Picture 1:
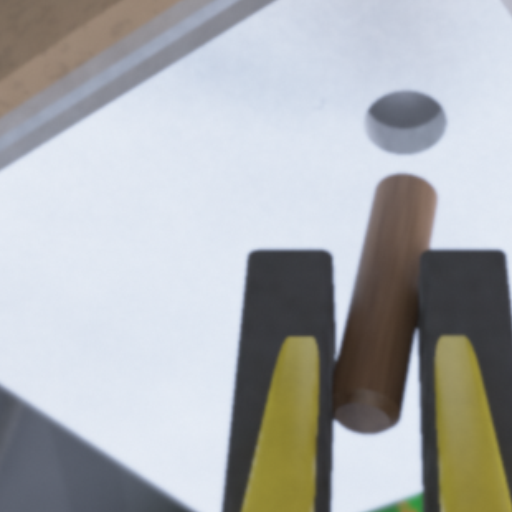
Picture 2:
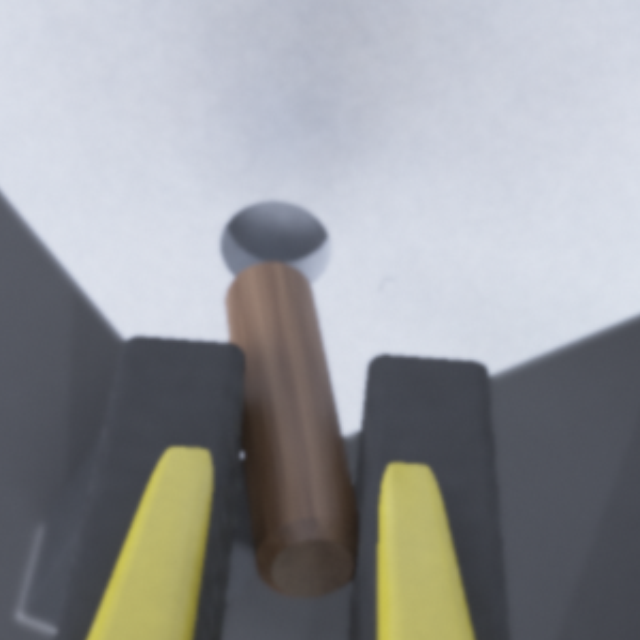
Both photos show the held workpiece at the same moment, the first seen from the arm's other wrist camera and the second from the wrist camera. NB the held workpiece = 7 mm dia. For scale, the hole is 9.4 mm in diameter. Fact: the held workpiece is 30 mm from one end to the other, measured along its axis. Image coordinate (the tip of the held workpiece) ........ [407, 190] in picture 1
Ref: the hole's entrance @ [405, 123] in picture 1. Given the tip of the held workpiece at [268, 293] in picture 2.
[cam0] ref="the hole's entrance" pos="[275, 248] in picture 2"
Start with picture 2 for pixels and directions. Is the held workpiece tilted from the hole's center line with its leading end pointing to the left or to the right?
left
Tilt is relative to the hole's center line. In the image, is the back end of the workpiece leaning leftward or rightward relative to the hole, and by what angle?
Rightward, 9°
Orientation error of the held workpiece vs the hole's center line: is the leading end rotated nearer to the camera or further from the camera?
further
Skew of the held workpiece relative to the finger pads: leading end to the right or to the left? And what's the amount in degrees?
left, 9°
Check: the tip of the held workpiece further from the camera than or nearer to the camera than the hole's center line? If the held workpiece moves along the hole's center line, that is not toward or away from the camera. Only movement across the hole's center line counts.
nearer
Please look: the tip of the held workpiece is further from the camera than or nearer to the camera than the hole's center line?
nearer
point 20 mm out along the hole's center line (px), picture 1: [408, 253]
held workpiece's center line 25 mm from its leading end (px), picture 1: [370, 376]
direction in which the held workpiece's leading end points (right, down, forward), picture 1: [0.16, -0.77, 0.62]
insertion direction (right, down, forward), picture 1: [0.00, -0.76, 0.65]
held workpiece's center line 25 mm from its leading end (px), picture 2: [303, 514]
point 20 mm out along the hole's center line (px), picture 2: [258, 403]
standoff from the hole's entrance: 9 mm
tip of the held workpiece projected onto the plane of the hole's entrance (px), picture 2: [275, 229]
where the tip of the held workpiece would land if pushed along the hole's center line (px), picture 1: [406, 136]
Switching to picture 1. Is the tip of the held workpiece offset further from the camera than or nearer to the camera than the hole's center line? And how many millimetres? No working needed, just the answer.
further, 2 mm
